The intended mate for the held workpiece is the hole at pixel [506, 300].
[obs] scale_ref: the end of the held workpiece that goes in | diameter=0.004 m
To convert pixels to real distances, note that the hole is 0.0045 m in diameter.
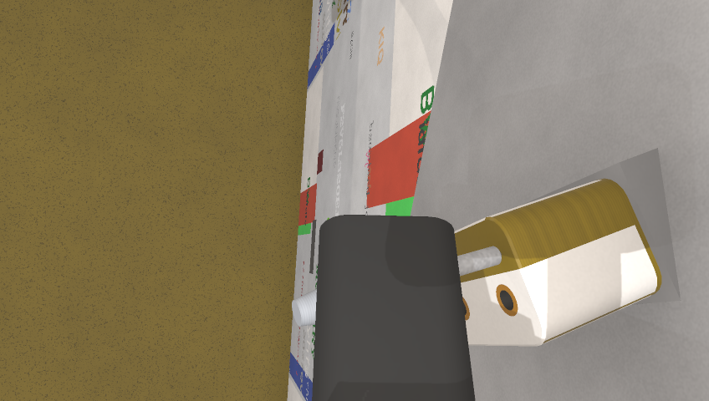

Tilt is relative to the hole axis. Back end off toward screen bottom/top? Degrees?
Toward screen top, 3°

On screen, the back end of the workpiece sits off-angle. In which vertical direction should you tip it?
Down

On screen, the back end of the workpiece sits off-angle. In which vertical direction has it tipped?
Up

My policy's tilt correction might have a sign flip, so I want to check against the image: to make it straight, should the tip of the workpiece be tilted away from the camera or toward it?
The tip should be tilted toward the camera.

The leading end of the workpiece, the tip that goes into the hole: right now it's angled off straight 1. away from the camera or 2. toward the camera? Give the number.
1

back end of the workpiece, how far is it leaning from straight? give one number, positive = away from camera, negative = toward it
-6°

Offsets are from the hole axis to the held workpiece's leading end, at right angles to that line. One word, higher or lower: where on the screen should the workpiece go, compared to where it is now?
lower

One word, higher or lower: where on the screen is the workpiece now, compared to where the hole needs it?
higher

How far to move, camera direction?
4 mm away from the camera.

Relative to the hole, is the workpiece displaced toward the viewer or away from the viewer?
Toward the viewer
